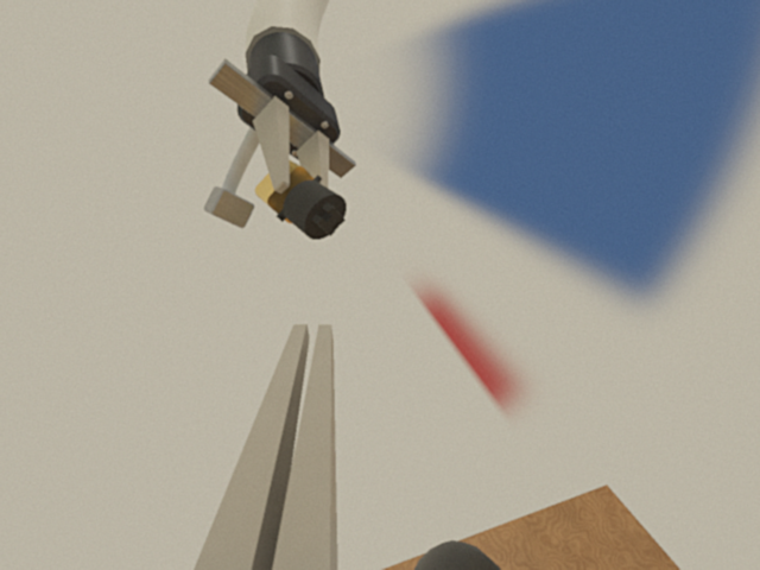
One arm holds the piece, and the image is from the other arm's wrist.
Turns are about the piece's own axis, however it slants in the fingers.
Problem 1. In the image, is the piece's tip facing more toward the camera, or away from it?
toward
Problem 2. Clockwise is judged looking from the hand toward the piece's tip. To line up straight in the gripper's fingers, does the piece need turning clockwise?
yes
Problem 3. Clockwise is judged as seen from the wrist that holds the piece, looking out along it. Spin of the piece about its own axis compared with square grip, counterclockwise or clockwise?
counterclockwise
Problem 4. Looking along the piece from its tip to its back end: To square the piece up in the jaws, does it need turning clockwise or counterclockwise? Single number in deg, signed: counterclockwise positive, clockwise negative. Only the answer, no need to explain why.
12
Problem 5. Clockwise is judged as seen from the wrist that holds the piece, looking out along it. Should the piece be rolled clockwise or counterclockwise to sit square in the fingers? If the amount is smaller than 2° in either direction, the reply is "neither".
clockwise
